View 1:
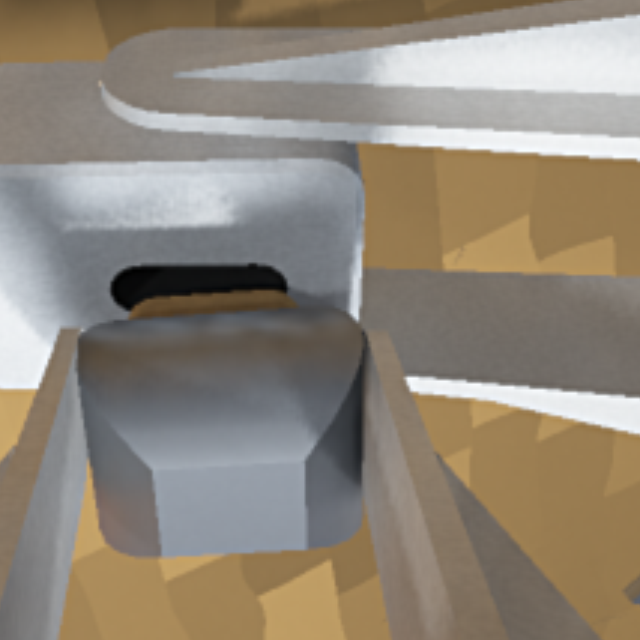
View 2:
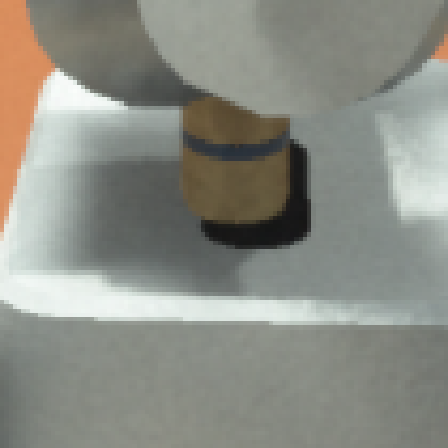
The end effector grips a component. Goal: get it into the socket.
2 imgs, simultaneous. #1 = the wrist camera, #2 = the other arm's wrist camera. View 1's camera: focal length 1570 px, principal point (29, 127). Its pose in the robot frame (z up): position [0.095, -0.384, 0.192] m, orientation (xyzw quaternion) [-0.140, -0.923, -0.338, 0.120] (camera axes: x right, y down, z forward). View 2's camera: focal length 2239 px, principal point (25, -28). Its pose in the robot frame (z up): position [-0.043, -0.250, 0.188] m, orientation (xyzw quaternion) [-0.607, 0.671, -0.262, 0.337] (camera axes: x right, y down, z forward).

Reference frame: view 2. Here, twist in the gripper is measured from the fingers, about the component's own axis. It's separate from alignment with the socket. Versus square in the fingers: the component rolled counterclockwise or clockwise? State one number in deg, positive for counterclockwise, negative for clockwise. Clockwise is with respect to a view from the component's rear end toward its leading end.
3
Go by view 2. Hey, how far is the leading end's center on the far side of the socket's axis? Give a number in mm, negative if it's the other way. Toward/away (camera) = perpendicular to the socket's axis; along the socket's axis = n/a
-1.5
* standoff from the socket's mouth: 2.6 mm
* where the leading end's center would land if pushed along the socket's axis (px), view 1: (212, 299)
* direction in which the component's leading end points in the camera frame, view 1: [0.03, -0.58, 0.81]
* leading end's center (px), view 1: (212, 315)
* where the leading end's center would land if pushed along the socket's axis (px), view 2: (232, 197)
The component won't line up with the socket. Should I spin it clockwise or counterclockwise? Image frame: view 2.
Spin it 2° clockwise.
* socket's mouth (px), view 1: (198, 289)
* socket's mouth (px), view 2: (255, 188)
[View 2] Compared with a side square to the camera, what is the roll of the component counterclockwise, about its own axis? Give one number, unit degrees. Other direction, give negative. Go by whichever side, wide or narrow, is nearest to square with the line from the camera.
2
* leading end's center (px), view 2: (232, 160)
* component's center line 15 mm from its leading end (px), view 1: (222, 416)
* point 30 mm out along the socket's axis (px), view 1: (201, 502)
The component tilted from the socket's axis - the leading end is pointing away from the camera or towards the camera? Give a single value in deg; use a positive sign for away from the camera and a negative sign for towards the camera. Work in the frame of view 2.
3
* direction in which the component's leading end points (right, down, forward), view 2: [0.03, 0.94, 0.35]
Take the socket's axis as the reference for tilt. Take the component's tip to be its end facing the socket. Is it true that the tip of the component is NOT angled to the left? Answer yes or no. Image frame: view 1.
no
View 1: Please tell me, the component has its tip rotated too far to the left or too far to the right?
Too far to the left.
